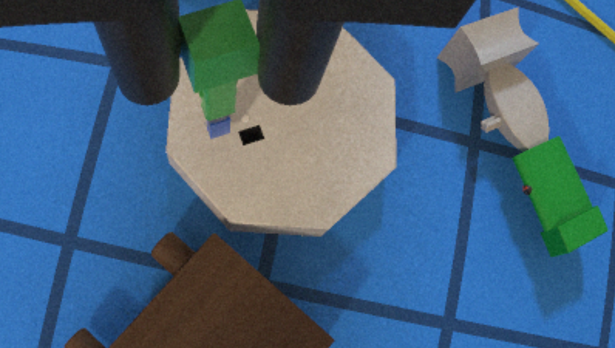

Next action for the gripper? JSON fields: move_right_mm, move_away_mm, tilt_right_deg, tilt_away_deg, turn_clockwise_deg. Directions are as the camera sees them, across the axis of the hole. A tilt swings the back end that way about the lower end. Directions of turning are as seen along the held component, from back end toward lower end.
{"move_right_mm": 8.8, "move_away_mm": 0.8, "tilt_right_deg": 0, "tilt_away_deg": 0, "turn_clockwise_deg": 0}
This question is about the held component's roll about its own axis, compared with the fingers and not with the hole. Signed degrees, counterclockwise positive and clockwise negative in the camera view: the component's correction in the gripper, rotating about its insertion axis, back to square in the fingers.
-19°
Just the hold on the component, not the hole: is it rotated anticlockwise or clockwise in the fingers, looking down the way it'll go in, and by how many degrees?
Anticlockwise, 19°
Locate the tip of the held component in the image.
x=218, y=130
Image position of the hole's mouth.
x=251, y=135
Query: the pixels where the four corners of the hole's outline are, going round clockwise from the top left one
x=238, y=131, x=259, y=125, x=264, y=138, x=243, y=145
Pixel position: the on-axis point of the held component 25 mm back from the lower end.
x=218, y=96
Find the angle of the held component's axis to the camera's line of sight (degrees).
18
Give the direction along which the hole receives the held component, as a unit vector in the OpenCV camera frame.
[0.00, 0.16, 0.99]
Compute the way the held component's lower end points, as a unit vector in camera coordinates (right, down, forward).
[0.00, 0.17, 0.99]
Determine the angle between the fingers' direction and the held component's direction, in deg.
0
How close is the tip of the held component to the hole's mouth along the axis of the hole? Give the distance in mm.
3.8 mm
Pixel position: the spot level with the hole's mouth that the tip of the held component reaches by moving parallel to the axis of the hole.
x=218, y=135
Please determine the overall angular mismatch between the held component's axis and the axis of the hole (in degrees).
0
